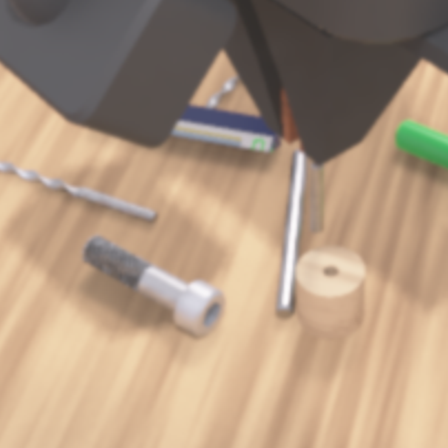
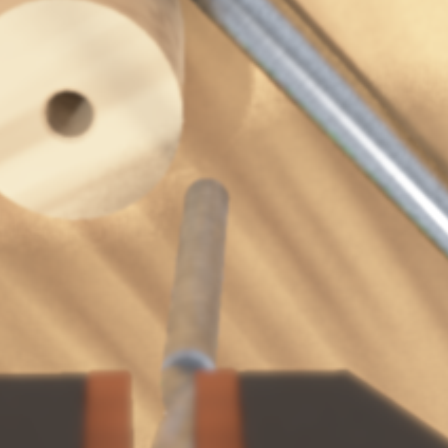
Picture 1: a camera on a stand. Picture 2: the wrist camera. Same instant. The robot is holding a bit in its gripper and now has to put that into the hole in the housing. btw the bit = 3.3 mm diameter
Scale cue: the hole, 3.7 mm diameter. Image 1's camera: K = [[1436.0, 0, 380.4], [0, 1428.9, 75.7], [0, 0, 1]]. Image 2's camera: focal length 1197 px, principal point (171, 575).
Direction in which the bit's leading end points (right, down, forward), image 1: [-0.03, 0.75, 0.66]
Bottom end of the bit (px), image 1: (317, 229)
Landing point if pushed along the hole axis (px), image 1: (317, 239)
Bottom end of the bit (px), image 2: (207, 196)
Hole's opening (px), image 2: (69, 116)
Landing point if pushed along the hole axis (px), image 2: (206, 174)
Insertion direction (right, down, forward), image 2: [0.02, -0.71, 0.70]
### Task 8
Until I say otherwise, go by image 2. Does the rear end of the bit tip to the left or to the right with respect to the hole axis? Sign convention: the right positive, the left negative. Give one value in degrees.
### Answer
-3
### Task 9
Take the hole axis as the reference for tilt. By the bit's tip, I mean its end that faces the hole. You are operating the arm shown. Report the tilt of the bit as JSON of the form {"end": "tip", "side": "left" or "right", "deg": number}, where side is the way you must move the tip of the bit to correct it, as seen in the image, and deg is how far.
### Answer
{"end": "tip", "side": "left", "deg": 3}
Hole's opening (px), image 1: (330, 270)
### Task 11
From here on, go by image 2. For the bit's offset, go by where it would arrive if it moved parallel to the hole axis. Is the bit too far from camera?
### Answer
Yes
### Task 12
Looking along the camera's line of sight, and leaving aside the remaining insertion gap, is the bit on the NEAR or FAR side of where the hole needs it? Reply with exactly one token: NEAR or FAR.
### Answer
FAR
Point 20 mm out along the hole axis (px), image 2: (44, 256)
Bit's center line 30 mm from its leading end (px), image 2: (180, 442)
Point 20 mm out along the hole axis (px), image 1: (329, 211)
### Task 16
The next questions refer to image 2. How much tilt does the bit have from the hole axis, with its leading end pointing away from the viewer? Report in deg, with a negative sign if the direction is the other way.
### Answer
1
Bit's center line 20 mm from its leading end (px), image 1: (317, 173)
